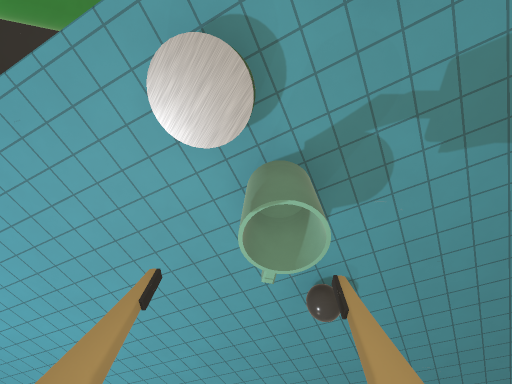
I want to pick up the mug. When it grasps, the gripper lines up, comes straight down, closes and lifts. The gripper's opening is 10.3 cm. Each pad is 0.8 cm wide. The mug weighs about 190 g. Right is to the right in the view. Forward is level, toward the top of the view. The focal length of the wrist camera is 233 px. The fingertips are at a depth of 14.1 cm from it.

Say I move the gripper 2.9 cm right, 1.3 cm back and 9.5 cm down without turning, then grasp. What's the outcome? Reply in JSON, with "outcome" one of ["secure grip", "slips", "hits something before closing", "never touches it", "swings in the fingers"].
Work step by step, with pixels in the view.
Open fingertips: (231, 210) and (335, 213)
Their height above the table: 3.5 cm
Way in: clear.
The fingers overlap it by 5.0 cm from their tips.
Width at the pads: 7.1 cm
Once gripped, the pads press on it about 10° from head-on.
Weight: about 190 g
Center of mass: (279, 213), 0.1 cm horizontally from the middle of where it's gripped
The pads can hold that.
Answer: {"outcome": "secure grip"}

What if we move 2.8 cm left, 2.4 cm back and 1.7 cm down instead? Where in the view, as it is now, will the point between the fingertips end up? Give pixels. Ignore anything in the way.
(209, 281)
